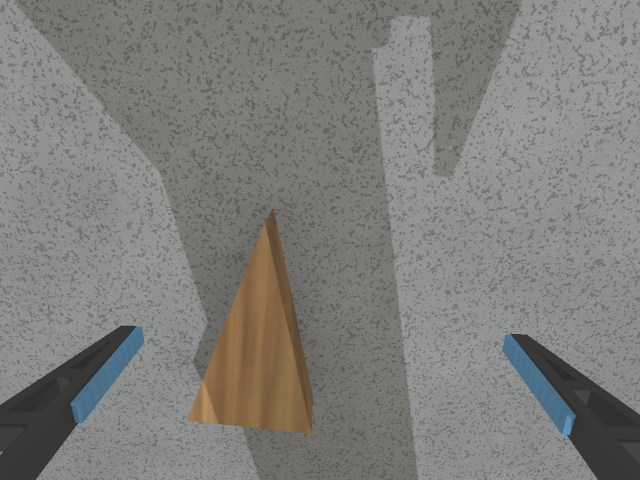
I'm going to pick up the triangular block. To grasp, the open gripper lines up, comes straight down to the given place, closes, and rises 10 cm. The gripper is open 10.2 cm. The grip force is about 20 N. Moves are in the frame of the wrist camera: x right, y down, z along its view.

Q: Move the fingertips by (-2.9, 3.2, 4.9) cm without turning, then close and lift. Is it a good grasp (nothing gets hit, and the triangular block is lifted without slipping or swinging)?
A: No

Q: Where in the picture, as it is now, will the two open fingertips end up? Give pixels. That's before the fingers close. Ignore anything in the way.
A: (129, 380) and (375, 386)
